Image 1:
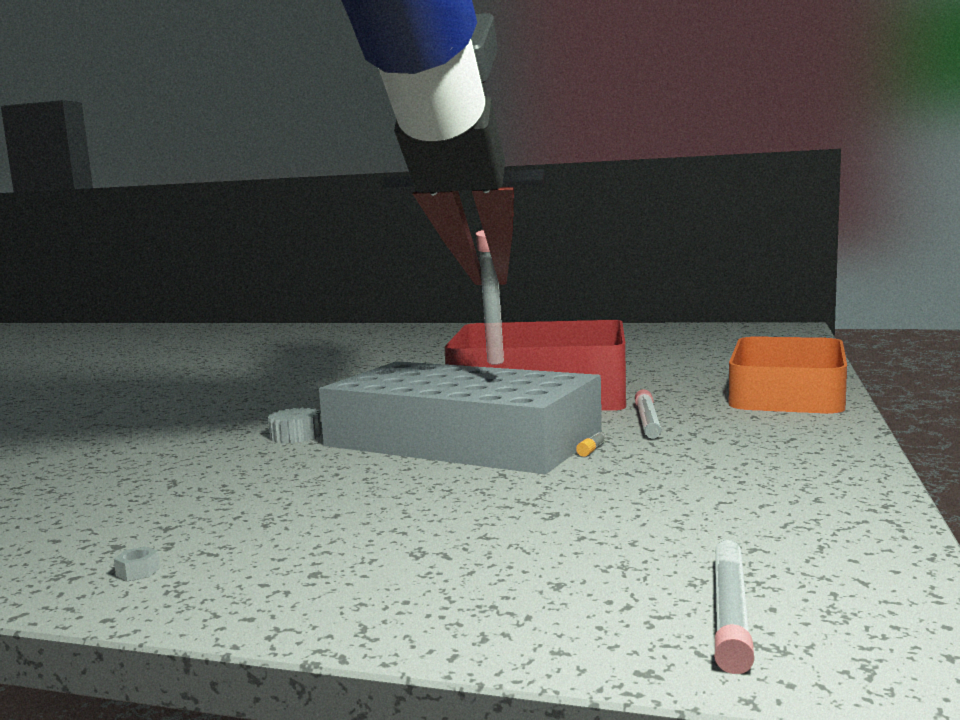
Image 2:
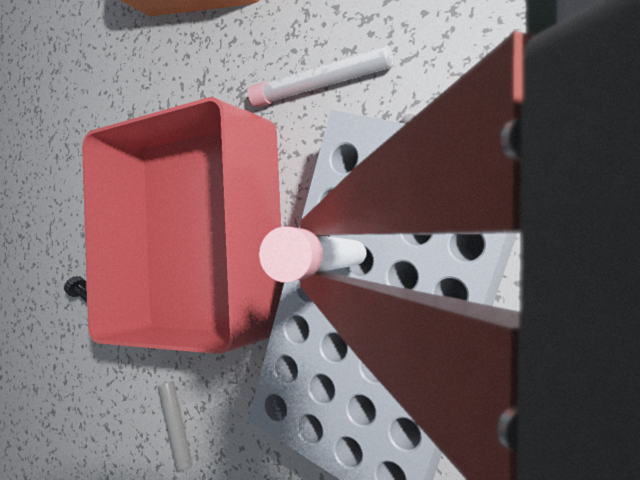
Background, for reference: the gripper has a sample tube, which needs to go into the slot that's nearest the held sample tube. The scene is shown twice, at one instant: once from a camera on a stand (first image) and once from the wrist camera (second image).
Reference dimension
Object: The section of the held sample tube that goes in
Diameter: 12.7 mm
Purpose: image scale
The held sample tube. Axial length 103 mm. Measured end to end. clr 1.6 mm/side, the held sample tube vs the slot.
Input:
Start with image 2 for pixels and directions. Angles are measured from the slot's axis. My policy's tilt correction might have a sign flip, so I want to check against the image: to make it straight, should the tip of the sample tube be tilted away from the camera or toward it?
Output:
The tip should be tilted toward the camera.
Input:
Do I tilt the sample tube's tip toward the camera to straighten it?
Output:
Yes.
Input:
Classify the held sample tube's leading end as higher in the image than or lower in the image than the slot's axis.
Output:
Higher
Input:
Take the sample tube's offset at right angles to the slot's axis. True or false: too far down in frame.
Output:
False
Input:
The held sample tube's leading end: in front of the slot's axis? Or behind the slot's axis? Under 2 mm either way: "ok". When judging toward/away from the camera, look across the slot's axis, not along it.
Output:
In front
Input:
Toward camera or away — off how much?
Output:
4.4 mm toward the camera.
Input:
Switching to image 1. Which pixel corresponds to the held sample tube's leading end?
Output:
(495, 361)
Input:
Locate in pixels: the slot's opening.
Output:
(491, 379)
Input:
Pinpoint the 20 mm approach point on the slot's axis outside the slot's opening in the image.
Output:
(490, 354)
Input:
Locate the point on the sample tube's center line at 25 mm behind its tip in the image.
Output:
(493, 331)
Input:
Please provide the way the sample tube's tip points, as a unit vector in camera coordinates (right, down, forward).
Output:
[0.07, 0.90, 0.43]
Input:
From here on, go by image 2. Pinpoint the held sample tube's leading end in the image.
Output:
(353, 252)
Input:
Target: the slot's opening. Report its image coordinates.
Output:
(358, 260)
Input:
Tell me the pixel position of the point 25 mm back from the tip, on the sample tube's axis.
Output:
(343, 253)
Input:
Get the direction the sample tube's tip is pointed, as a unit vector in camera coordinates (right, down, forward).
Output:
[0.26, 0.02, 0.97]
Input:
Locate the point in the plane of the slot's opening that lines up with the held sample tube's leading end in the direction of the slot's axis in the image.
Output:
(365, 252)
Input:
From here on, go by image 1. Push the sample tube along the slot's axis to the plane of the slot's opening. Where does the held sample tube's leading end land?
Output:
(496, 381)
